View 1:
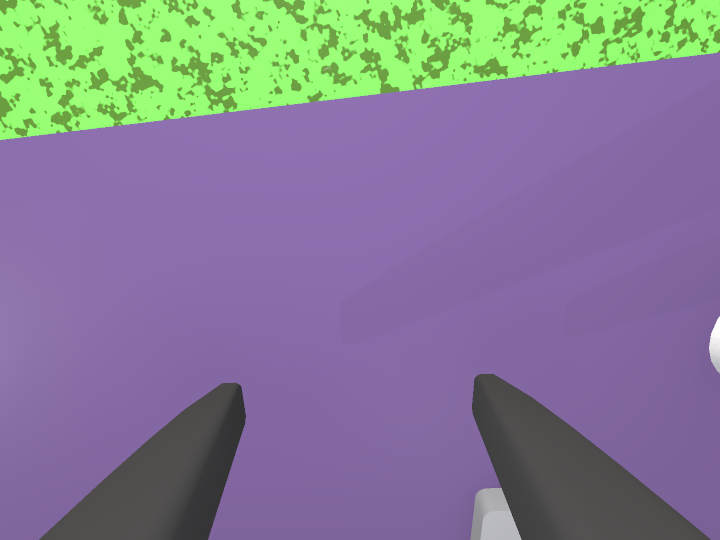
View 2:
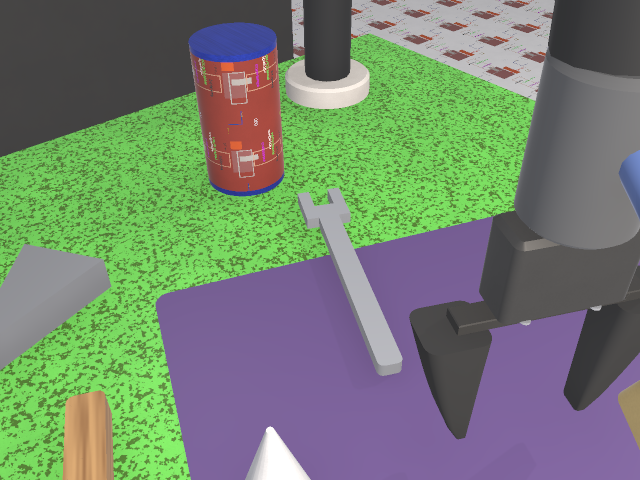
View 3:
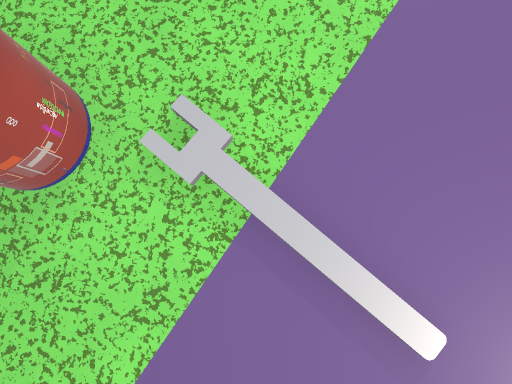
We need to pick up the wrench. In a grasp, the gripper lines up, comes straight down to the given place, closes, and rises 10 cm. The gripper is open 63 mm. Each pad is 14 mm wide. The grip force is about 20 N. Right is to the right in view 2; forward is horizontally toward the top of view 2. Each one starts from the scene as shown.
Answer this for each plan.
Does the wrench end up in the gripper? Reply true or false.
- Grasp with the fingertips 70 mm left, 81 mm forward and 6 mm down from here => false
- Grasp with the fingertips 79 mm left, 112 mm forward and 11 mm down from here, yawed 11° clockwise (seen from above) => true
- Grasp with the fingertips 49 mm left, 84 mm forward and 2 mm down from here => false
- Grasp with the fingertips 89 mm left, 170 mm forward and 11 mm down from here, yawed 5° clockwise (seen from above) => true
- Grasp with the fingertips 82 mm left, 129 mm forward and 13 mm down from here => true
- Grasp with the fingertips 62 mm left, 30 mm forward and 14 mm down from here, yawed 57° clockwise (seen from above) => false
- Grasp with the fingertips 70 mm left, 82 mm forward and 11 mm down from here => true
